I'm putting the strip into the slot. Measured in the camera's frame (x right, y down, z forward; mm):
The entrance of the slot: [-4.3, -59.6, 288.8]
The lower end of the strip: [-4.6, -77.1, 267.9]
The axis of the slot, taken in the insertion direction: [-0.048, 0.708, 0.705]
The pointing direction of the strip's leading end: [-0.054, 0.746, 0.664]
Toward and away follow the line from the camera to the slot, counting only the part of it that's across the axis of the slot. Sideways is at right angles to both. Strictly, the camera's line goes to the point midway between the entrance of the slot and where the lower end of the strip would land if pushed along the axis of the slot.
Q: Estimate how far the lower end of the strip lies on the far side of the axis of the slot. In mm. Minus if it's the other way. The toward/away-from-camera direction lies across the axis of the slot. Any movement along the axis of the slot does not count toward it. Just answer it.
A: -2.5
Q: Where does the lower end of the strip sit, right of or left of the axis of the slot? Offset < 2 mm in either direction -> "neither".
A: neither
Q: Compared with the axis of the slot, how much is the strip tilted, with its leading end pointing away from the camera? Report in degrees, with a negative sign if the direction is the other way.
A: -3
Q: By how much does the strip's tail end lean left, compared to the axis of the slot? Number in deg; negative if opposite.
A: 0
